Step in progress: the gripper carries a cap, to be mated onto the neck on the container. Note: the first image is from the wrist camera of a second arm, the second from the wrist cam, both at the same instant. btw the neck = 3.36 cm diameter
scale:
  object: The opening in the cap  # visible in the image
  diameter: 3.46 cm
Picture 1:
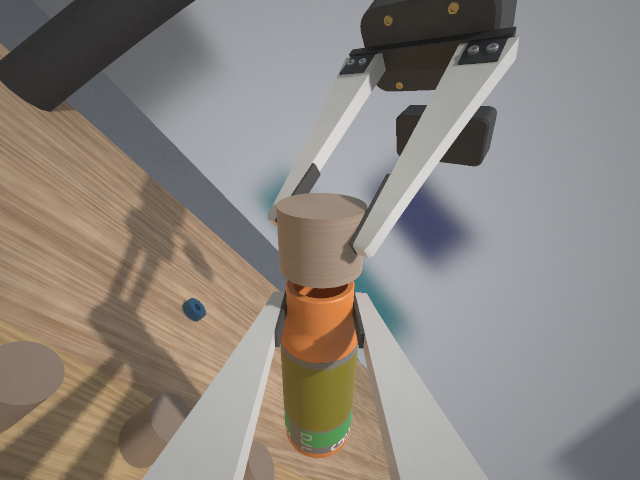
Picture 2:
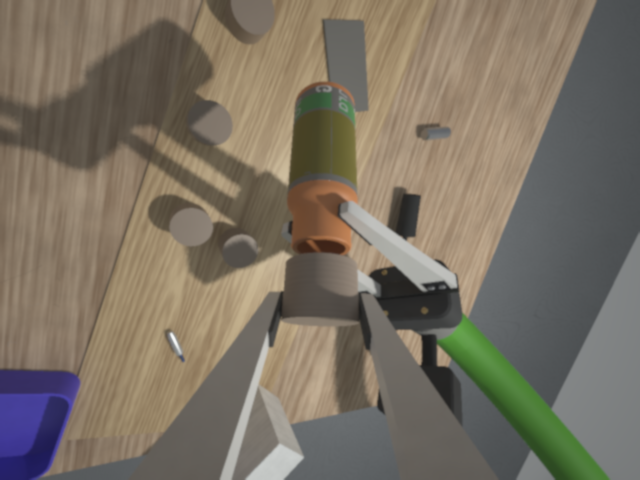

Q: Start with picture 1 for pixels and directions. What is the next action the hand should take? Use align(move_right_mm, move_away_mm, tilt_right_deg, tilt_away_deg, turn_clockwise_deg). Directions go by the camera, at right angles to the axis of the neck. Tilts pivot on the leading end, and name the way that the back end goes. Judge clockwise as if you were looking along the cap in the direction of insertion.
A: align(-0.2, 0.4, 0, 0, 0)
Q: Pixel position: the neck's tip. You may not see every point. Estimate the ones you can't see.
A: (320, 281)
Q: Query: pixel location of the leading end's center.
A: (320, 265)
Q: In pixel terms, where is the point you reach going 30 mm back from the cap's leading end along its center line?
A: (321, 204)
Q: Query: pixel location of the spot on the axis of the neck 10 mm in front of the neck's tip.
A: (320, 263)
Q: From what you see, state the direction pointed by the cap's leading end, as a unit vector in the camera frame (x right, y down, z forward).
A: [-0.01, 0.91, 0.41]
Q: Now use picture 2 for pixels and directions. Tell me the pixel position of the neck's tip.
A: (321, 249)
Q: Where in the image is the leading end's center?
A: (321, 264)
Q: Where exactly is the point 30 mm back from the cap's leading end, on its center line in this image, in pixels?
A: (319, 321)
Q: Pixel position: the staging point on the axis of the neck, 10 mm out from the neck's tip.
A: (320, 266)
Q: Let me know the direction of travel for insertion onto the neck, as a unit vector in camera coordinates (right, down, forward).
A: [0.03, -0.92, 0.39]
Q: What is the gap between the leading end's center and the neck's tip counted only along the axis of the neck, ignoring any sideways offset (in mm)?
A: 9 mm
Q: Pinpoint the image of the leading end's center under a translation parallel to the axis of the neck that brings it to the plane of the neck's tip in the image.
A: (321, 249)
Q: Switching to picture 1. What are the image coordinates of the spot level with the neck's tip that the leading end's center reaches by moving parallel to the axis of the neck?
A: (320, 282)
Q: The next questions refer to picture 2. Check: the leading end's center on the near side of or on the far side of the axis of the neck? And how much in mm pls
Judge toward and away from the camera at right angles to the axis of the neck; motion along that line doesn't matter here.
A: 0 mm
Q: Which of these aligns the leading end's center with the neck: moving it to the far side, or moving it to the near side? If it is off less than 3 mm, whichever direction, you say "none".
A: none
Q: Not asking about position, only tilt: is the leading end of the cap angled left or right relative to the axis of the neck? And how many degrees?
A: 0°
